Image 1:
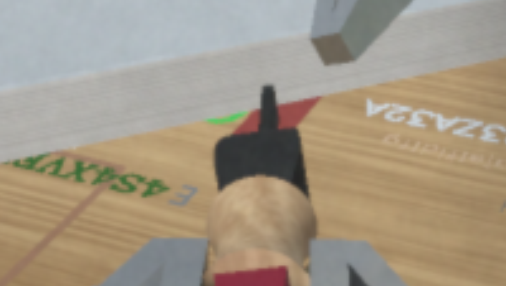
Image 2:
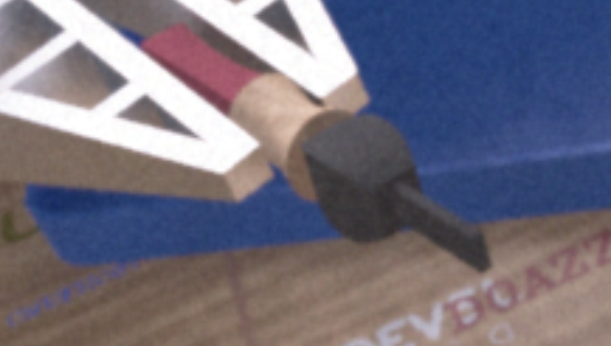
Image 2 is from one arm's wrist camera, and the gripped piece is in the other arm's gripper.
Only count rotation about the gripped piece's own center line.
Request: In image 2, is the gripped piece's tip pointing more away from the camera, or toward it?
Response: Toward
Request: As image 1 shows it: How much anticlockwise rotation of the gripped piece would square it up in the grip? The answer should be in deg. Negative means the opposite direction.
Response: -8
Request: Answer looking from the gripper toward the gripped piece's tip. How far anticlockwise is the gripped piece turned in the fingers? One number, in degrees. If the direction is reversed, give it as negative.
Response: 8
